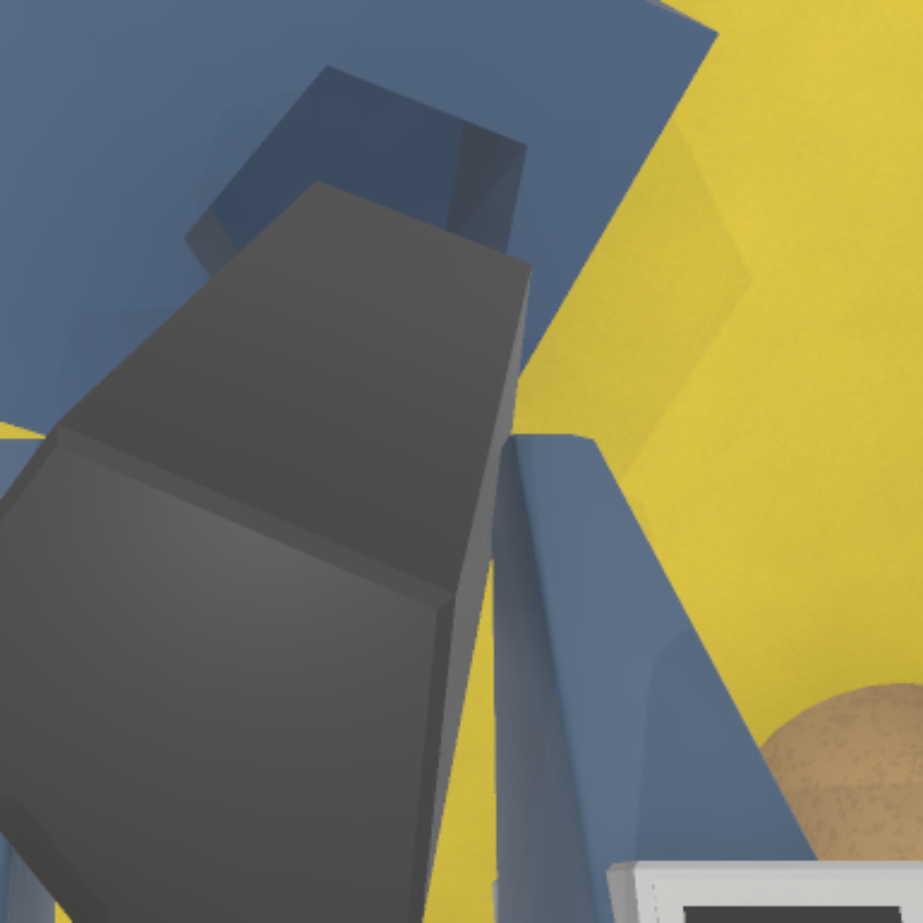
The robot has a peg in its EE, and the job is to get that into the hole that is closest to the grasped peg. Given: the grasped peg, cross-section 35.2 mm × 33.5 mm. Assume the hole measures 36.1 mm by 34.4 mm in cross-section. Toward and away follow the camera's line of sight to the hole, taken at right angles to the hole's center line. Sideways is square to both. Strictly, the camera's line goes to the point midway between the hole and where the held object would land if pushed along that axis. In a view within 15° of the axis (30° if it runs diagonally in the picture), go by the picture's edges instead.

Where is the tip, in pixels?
x=366, y=358
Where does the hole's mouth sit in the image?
x=362, y=245
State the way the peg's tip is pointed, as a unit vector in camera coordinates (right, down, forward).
[0.31, -0.43, 0.85]
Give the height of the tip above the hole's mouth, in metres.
0.0113 m
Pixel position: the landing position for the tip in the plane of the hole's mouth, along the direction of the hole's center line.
x=352, y=314
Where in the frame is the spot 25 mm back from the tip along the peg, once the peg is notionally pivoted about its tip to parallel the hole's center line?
x=408, y=485
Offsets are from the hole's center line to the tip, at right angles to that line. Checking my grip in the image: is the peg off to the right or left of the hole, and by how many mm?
Left, 3.5 mm
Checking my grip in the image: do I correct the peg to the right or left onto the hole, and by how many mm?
Right, 3.5 mm
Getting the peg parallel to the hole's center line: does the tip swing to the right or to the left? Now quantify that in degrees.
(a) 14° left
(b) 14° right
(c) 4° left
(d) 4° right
a
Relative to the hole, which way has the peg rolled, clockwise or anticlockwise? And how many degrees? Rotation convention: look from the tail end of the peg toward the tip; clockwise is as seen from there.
anticlockwise, 4°
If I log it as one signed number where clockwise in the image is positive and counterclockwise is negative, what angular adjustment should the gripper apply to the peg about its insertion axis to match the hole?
4°
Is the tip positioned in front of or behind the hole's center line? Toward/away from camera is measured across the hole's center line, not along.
behind
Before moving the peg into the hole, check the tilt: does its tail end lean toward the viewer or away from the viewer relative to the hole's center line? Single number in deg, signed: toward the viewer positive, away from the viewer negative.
13
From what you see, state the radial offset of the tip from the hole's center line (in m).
0.0078 m
